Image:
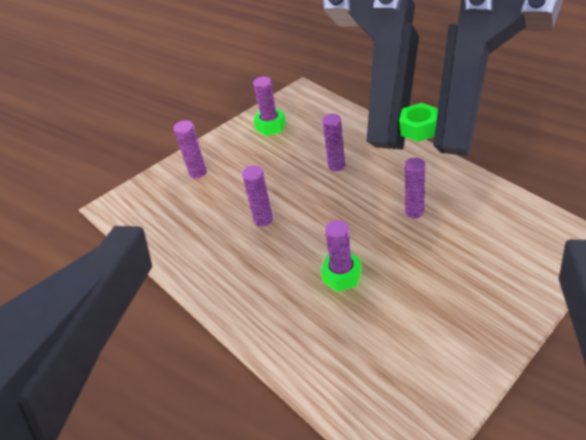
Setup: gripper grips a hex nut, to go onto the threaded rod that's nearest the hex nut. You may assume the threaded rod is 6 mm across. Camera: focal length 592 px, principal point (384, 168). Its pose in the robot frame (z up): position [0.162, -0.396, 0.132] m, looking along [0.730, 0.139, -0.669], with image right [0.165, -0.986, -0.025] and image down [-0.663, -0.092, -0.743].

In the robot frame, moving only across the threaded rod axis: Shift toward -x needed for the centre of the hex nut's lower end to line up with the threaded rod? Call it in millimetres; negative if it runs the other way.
2.0

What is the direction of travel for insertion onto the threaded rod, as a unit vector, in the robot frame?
[0.00, 0.00, -1.00]

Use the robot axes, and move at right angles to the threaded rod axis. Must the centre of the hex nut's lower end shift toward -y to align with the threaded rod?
no

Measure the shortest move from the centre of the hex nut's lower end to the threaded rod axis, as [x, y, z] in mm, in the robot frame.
[-2.0, 1.1, 0.0]

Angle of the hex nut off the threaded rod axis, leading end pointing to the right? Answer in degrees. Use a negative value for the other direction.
5.7

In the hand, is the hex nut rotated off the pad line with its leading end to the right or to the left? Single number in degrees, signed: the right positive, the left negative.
0.0

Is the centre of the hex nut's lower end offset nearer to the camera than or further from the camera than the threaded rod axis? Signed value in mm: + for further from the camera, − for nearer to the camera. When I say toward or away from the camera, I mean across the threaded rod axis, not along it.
1.8

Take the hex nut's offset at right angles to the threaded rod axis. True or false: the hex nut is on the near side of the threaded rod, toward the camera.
False

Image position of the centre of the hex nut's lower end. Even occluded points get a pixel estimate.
(420, 130)

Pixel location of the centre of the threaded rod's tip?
(415, 163)

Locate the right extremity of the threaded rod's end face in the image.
(425, 163)

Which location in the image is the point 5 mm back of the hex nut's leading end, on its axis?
(418, 115)

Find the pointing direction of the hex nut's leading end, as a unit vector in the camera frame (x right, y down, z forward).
[0.12, 0.76, 0.64]

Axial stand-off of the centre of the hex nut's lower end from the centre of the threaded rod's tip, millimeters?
10.4 mm

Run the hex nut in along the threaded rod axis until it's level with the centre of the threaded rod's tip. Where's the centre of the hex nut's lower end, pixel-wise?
(419, 159)
